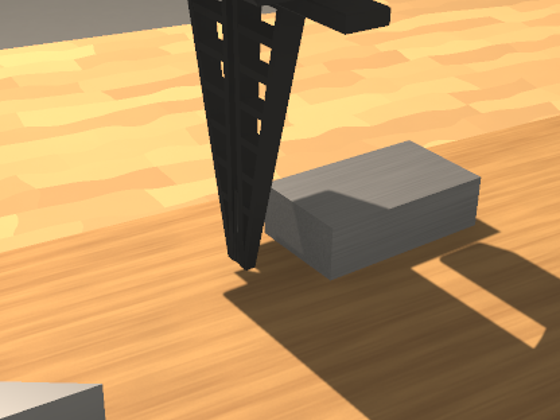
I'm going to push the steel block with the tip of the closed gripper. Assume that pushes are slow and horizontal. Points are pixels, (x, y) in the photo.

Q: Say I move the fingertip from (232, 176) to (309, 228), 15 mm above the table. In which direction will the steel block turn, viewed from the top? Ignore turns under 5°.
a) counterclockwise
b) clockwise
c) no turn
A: a

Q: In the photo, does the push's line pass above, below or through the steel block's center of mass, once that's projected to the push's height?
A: Below it

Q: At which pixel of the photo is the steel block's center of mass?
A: (373, 204)
